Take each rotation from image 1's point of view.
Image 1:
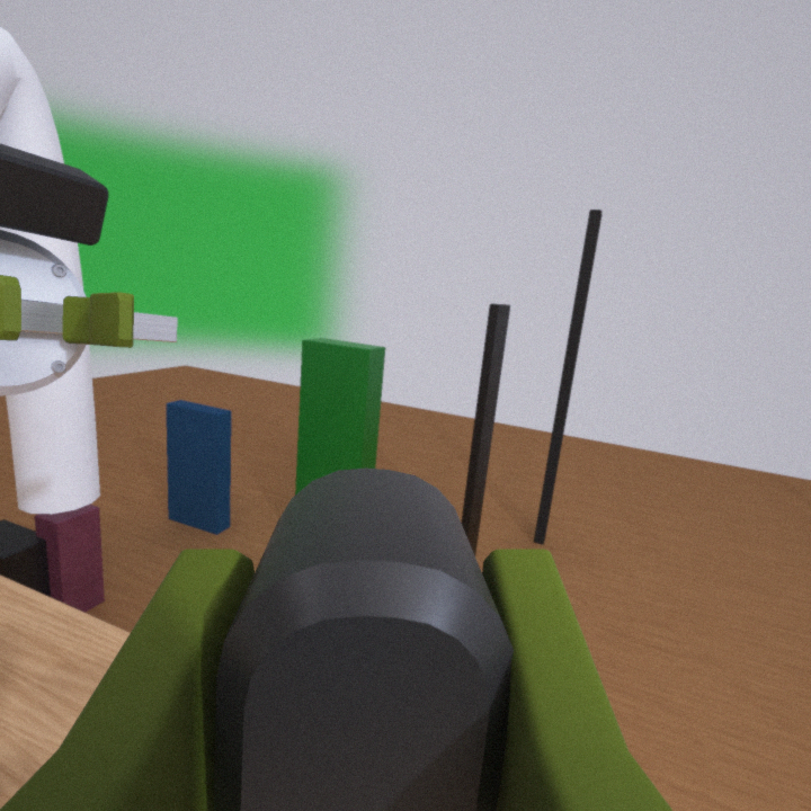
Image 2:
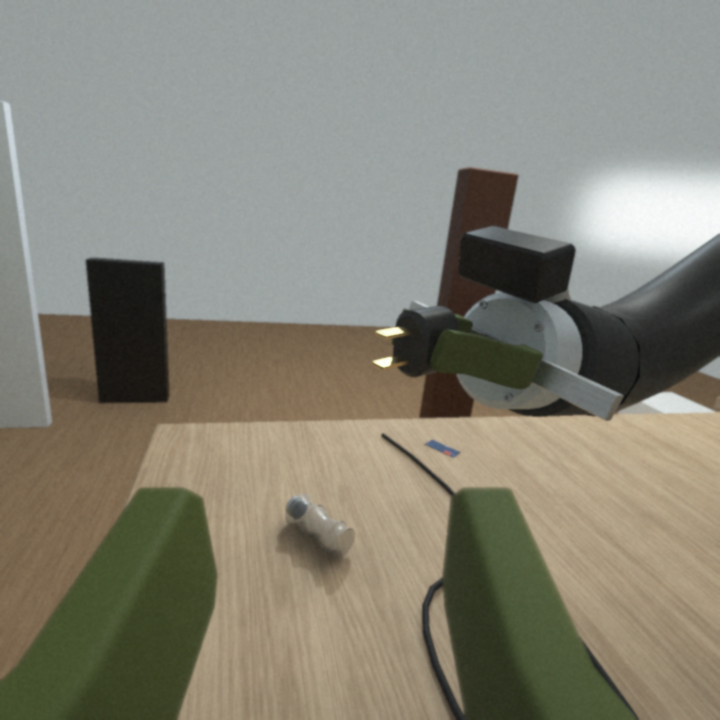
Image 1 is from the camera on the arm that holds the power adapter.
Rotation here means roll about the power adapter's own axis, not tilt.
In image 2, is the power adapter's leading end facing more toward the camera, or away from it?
toward

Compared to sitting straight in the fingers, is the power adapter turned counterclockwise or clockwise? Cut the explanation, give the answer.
clockwise
